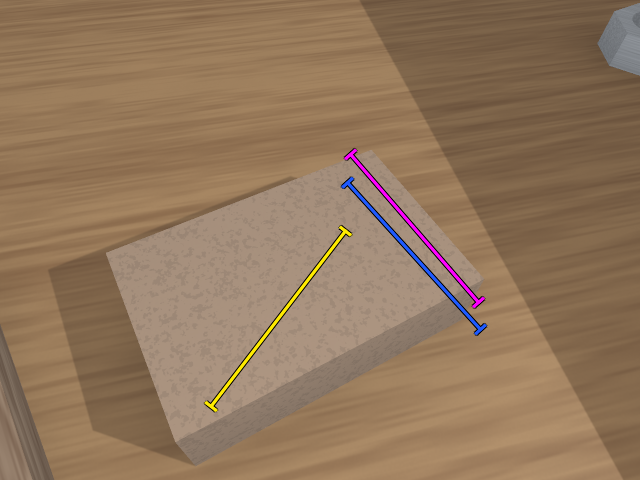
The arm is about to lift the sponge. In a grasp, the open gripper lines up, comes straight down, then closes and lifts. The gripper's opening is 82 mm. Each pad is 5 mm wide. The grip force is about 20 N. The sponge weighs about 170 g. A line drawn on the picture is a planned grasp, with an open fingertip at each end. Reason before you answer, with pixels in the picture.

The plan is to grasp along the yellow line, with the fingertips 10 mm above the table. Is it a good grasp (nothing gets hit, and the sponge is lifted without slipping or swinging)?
Open fingertips: (211, 406) and (345, 231)
Way in: a finger hits the sponge at (358, 202).
Answer: No
